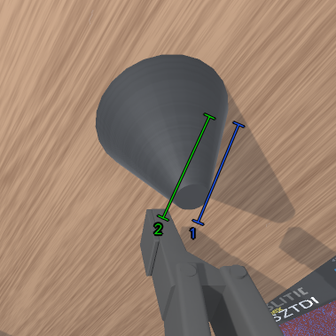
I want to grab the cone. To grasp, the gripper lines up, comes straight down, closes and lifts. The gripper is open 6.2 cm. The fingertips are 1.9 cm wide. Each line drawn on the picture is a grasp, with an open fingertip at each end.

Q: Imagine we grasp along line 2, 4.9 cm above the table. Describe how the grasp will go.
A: It's held firmly, and lifts cleanly.
